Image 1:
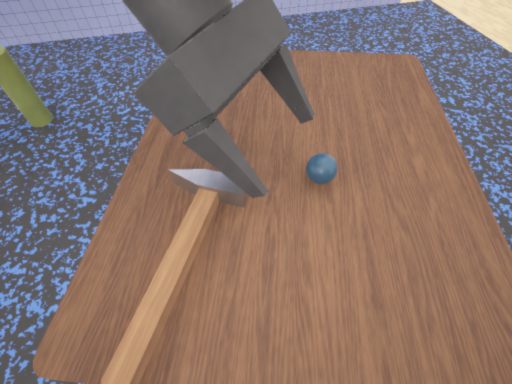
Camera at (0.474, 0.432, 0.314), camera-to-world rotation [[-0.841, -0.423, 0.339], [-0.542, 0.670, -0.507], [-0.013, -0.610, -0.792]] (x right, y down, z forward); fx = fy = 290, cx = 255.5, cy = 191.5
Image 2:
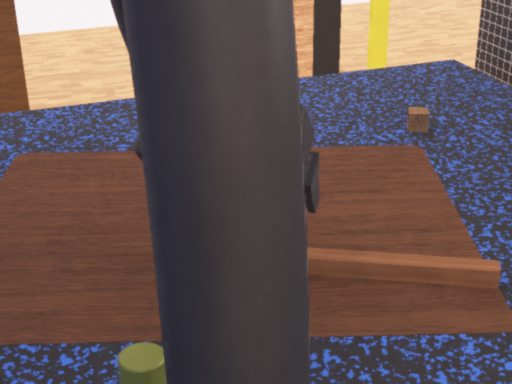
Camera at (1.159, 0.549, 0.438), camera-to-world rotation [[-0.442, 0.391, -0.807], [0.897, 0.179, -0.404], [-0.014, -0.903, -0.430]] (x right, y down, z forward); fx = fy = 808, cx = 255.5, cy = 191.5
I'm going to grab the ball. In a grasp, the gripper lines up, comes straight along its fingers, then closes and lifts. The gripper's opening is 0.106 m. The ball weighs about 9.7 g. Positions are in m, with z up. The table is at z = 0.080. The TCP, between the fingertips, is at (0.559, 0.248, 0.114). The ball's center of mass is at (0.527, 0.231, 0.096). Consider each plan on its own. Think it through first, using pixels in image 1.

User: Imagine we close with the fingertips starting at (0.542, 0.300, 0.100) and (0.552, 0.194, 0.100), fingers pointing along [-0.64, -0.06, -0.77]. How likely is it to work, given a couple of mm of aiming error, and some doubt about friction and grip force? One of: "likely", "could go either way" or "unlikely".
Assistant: Open fingertips: (274, 207) and (315, 135)
Their height above the table: 0.020 m
Way in: clear.
Between the pads: nothing. They close 0.002 m short of it.
Answer: unlikely

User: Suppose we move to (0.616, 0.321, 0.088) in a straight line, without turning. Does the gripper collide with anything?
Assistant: Path of the gripper's tip: (287, 153) to (197, 195)
Height above the table: 0.034 m to 0.008 m
After 0.050 m, a finger hits the hammer at (205, 217).
Answer: Yes

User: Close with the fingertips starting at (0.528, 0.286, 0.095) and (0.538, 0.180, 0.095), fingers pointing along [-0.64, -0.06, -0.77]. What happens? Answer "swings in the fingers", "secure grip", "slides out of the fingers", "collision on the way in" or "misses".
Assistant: Open fingertips: (295, 206) and (332, 136)
Their height above the table: 0.015 m
Way in: clear.
The fingers overlap it by 0.013 m from their tips.
Width at the pads: 0.030 m
Once gripped, the pads press on it about 15° from head-on.
Weight: about 9.7 g
Center of mass: (321, 168)
The pads can hold that.
Answer: secure grip

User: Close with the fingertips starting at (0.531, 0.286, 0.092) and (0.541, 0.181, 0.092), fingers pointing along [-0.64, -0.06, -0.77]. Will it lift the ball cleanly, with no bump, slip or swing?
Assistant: Open fingertips: (292, 207) and (328, 138)
Their height above the table: 0.012 m
Way in: clear.
The fingers overlap it by 0.013 m from their tips.
Width at the pads: 0.030 m
Once gripped, the pads press on it about 15° from head-on.
Weight: about 9.7 g
Center of mass: (321, 168)
The pads can hold that.
Answer: Yes.

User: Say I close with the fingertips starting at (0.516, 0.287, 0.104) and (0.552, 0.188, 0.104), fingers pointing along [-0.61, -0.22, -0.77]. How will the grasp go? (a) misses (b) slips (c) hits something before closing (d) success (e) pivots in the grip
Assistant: Open fingertips: (307, 207) and (319, 129)
Their height above the table: 0.024 m
Way in: clear.
The fingers overlap it by 0.004 m from their tips.
They meet a corner or a slope.
That's too steep for friction to hold.
Answer: b

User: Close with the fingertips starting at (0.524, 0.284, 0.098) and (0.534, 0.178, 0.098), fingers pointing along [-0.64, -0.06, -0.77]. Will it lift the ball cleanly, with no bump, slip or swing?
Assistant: Open fingertips: (300, 204) and (336, 134)
Their height above the table: 0.018 m
Way in: clear.
The fingers overlap it by 0.013 m from their tips.
Width at the pads: 0.030 m
Once gripped, the pads press on it about 15° from head-on.
Weight: about 9.7 g
Center of mass: (321, 168)
The pads can hold that.
Answer: Yes.

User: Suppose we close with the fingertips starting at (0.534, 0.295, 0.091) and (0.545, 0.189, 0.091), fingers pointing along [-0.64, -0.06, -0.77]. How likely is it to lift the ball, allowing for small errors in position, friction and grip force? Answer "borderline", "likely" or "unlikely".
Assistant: Open fingertips: (284, 212) and (322, 141)
Their height above the table: 0.011 m
Way in: clear.
The fingers overlap it by 0.010 m from their tips.
They meet a corner or a slope.
That's too steep for friction to hold.
Answer: unlikely

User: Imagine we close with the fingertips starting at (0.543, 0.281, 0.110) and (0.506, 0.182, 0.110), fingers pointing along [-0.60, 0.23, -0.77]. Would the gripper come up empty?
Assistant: Open fingertips: (284, 186) and (363, 137)
Their height above the table: 0.030 m
Way in: clear.
The fingers overlap it by 0.006 m from their tips.
They meet a corner or a slope.
That's too steep for friction to hold.
Answer: Yes
